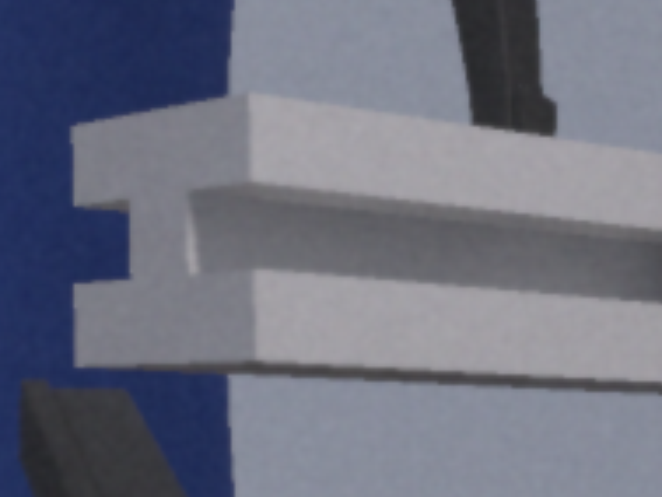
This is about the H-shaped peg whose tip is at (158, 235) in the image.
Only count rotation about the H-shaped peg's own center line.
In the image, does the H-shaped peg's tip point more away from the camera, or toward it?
toward

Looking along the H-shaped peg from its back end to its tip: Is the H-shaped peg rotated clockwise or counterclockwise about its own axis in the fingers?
counterclockwise

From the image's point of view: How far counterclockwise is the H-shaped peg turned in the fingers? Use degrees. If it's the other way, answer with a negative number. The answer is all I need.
-7

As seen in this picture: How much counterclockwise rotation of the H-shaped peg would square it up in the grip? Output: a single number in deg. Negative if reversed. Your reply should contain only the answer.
7

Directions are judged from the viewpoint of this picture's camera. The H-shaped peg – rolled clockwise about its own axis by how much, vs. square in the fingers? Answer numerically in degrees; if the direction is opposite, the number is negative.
7
